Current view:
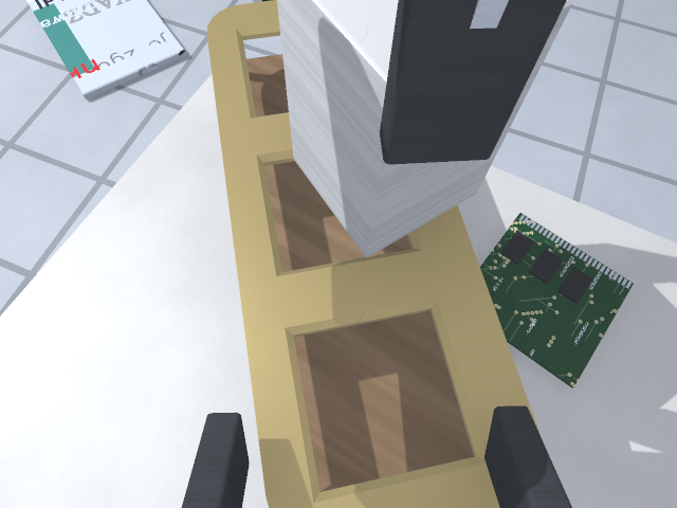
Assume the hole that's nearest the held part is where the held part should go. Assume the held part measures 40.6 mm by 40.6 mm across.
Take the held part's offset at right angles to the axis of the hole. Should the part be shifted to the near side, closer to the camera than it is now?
Yes
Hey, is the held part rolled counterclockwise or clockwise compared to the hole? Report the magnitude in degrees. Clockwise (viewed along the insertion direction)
21 deg counterclockwise
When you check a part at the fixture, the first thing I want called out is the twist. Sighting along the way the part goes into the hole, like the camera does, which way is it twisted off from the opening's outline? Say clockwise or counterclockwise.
counterclockwise
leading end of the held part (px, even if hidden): (383, 177)
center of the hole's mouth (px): (335, 200)
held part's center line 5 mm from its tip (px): (385, 167)
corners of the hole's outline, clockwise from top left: (263, 158), (382, 140), (414, 245), (282, 269)
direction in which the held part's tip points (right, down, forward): [-0.02, 0.43, 0.90]
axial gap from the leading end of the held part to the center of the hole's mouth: 9.0 mm
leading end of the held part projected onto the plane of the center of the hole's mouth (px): (380, 192)
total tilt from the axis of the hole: 0 deg
